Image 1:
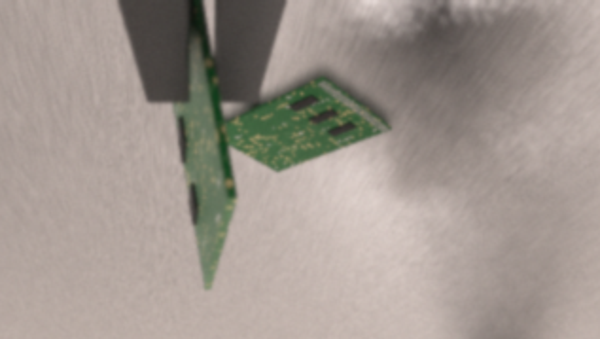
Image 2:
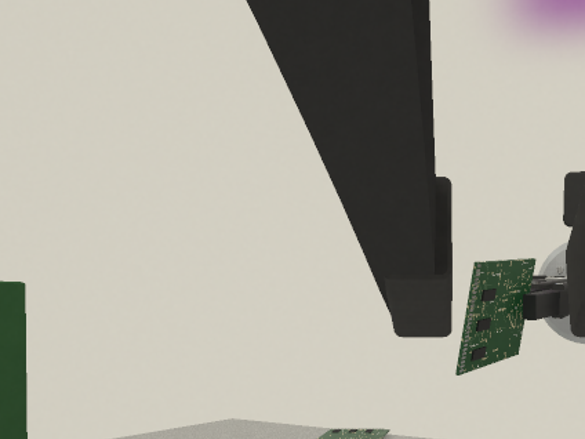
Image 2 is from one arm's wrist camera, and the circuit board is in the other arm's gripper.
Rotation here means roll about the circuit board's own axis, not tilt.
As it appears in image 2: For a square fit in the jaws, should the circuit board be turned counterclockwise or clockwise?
Counterclockwise
